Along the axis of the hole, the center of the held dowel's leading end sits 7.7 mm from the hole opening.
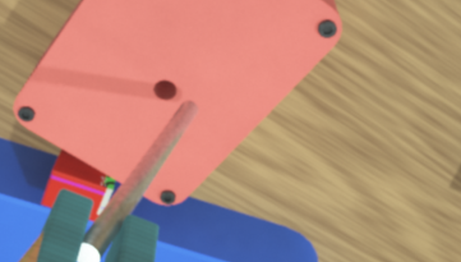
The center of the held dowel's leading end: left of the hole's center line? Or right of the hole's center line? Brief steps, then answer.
Leading end at (189, 108), hole at (165, 90)
Gap along the axis ≈ 7.7 mm
Pushed straight in, it lands at (191, 94)
Its miss has a component of 26.7 px right
Scale that way ≈ 3.22 px/mm
Offset = 26.7 / 3.22 = 8.3 mm
Answer: right
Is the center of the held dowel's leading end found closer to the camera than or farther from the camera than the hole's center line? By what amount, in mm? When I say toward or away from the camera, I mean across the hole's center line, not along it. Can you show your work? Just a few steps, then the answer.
Leading end at (189, 108), hole at (165, 90)
Gap along the axis ≈ 7.7 mm
Pushed straight in, it lands at (191, 94)
Its miss has a component of 0.0 px farther from the camera
Scale that way ≈ 2.72 px/mm
Offset = 0.0 / 2.72 = 0.0 mm
Answer: 0.0 mm
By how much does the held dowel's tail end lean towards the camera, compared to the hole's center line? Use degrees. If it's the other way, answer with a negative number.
5
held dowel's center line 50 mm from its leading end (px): (123, 202)
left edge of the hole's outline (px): (153, 88)
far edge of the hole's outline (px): (163, 99)
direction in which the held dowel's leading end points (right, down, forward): [0.28, -0.34, 0.90]
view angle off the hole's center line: 33°
